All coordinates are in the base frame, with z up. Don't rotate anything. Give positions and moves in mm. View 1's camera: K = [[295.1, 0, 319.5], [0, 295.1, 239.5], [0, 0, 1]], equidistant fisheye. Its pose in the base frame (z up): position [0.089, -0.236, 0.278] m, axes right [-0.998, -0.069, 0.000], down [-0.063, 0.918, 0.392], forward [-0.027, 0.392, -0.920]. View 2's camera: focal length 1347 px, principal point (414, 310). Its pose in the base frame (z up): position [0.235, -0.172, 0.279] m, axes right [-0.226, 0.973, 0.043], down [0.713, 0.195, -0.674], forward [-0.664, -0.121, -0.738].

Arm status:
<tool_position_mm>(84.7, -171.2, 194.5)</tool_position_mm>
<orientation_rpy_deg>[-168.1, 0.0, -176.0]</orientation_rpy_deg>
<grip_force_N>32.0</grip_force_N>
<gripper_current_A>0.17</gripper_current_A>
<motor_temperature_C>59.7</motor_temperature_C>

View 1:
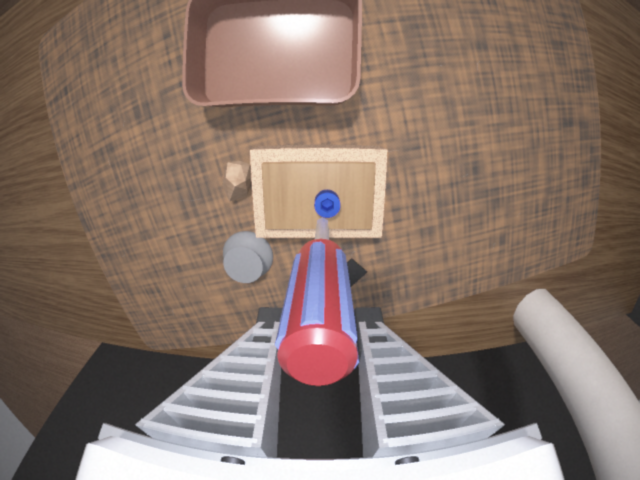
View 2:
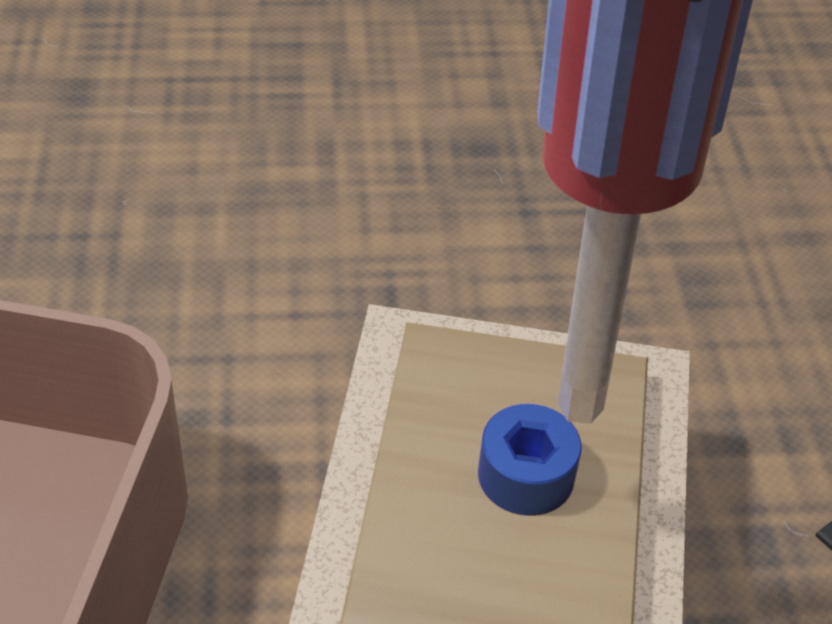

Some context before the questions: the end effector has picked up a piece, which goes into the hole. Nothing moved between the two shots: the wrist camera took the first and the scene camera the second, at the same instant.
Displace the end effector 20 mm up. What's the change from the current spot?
(0.0, 0.0, 20.0)
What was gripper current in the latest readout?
0.17 A
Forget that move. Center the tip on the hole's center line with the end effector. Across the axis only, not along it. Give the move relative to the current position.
(-3.1, -7.4, 0.0)
